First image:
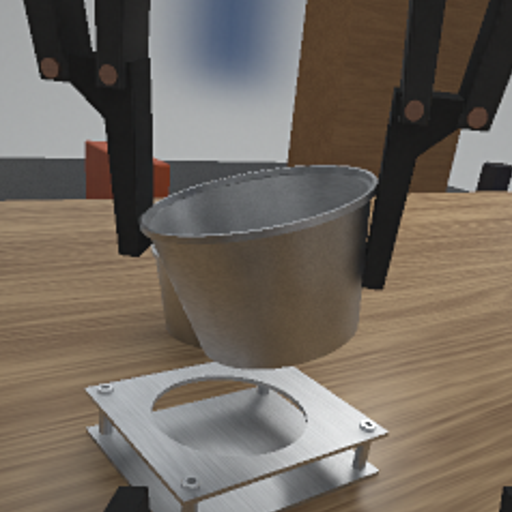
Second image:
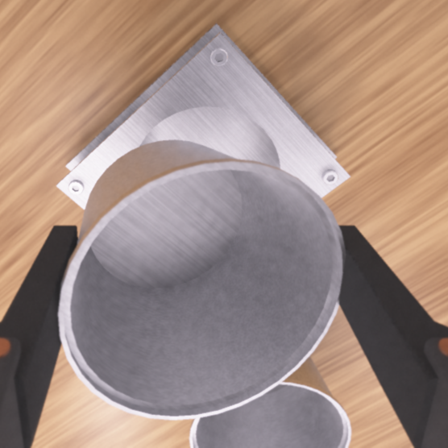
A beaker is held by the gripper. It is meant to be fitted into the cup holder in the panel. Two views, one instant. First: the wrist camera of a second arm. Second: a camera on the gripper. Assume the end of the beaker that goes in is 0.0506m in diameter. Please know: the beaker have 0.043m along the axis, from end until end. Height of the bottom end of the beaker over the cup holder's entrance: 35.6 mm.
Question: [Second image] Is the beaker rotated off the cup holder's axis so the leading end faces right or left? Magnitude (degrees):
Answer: Left, 15 degrees
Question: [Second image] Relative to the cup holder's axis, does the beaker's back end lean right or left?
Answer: Right
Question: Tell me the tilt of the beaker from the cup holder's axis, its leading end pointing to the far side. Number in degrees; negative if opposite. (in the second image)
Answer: 4
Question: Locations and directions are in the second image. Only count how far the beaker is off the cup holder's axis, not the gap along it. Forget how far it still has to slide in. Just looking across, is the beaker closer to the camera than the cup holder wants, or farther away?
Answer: closer
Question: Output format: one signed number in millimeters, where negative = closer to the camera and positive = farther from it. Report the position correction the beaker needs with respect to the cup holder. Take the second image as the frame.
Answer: 4.5
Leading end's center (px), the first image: [279, 330]
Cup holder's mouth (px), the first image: [230, 411]
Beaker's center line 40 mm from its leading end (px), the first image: [258, 205]
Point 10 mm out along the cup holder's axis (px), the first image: [232, 387]
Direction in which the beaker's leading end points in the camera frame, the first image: [0.15, 0.84, 0.53]
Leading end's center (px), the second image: [166, 218]
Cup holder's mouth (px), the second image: [206, 176]
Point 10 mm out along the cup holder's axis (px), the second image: [207, 189]
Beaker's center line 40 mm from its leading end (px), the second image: [208, 295]
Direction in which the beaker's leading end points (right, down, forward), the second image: [-0.24, -0.34, 0.91]
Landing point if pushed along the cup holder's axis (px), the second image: [168, 167]
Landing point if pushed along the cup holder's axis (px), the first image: [267, 423]
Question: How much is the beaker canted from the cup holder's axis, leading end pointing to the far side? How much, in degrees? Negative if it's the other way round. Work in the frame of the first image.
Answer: 3
